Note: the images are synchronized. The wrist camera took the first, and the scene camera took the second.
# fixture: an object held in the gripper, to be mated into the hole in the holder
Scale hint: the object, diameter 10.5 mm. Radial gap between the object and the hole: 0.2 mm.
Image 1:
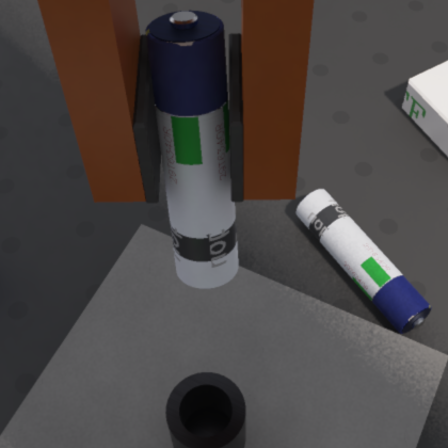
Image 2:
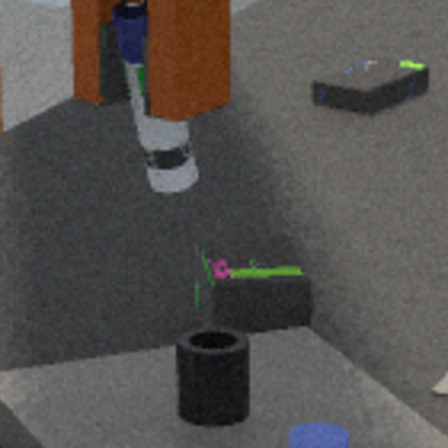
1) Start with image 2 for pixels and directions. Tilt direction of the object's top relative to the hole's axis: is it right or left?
Left
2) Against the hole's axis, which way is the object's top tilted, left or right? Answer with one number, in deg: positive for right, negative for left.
-10
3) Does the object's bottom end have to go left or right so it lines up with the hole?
Right
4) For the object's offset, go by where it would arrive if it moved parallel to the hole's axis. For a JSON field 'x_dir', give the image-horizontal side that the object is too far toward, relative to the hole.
left
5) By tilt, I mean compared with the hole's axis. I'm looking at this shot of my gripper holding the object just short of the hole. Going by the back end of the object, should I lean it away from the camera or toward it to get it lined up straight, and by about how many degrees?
Away from the camera, 15°
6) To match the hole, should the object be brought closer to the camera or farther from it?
Farther
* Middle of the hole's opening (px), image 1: (205, 410)
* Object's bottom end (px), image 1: (207, 268)
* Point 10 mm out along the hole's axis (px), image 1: (203, 392)
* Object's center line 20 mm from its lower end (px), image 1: (198, 171)
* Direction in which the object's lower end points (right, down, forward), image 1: [0.05, 0.79, 0.61]
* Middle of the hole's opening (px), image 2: (213, 340)
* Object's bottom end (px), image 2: (174, 180)
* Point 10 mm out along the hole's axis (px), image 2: (213, 298)
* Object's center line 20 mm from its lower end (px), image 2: (157, 103)
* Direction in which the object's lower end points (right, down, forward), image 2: [0.22, 0.82, 0.53]
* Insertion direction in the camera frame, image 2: [0.03, 0.95, 0.32]
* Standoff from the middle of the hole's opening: 39.8 mm
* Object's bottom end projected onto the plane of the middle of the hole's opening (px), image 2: (175, 351)
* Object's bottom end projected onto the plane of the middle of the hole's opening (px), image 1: (214, 360)
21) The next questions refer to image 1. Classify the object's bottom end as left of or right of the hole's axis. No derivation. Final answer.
Right
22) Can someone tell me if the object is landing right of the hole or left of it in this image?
It's landing right of it.
